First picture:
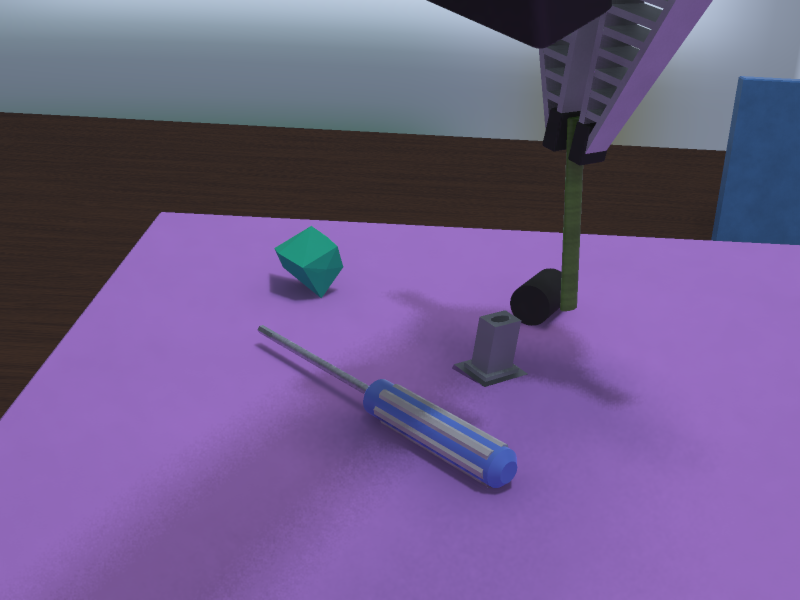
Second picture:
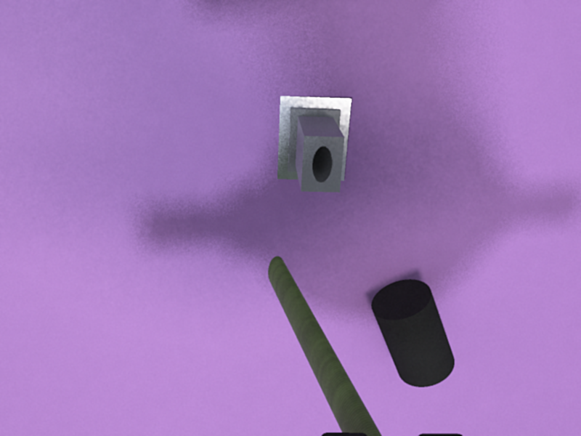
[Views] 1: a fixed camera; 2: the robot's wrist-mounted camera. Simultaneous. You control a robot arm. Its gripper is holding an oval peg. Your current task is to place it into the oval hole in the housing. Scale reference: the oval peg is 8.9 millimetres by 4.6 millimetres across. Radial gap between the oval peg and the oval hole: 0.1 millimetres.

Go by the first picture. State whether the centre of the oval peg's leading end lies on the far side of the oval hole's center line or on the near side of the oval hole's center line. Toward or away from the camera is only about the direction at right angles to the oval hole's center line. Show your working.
The first picture: leading end at (568, 309), oval hole at (500, 318)
The second picture: leading end at (276, 270), oval hole at (322, 164)
Let g be the gap along the axis, d the offset away from the first picture's camera, and s the offset to the right in the first picture
s ≈ 25.9 mm
In the first picture it looks 8.8 mm out along the axis: 0.9 g + 0.44 d - 0.02 s = 8.8
In the second picture it looks 21.2 mm out along the axis: 0.32 g + 0.9 d + 0.31 s = 21.2
Solving: g = 3.9 mm, d = 13.3 mm
Answer: far side
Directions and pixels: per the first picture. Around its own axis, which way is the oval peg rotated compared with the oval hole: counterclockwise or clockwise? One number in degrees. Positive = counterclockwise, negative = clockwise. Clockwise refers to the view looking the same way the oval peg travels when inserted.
+2
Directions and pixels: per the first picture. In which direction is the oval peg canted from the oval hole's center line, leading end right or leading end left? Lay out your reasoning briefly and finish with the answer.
Leading end at (568, 309)
50 mm back along its center line: (573, 187)
If it were straight, that would be at (593, 194)
The difference has a component of 20.6 px left
At about 2.6 px/mm, that's 20.6 / 2.6 = 7.9 mm
Its back end leans asin(7.9 / 50) = 9° that way, so its leading end points right
Answer: right
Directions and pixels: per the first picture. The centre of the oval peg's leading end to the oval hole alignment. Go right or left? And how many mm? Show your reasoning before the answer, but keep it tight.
Leading end at (568, 309), oval hole at (500, 318)
Gap along the axis ≈ 3.6 mm
Pushed straight in, it lands at (566, 317)
Its miss has a component of 64.7 px right
Scale that way ≈ 2.5 px/mm
Offset = 64.7 / 2.5 = 25.9 mm
Answer: 25.9 mm left
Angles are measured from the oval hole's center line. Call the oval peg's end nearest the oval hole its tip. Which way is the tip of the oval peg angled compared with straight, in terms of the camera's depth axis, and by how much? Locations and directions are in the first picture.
Toward the camera, 9°
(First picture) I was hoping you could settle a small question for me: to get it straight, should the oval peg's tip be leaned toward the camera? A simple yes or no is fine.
No
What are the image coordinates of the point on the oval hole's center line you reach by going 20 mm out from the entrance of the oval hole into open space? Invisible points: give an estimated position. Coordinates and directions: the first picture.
(508, 273)
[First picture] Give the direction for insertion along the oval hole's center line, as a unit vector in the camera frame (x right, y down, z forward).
[-0.12, 0.89, 0.44]
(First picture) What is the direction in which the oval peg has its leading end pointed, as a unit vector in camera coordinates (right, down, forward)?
[0.01, 0.96, 0.28]
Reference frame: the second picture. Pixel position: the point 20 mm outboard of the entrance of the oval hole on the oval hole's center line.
(332, 193)
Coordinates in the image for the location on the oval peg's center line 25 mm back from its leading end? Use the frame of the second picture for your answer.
(305, 326)
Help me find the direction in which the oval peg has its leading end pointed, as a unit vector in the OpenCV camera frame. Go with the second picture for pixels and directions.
[-0.27, -0.39, 0.88]
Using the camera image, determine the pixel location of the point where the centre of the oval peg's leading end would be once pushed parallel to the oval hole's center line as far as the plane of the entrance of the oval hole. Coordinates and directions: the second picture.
(275, 264)
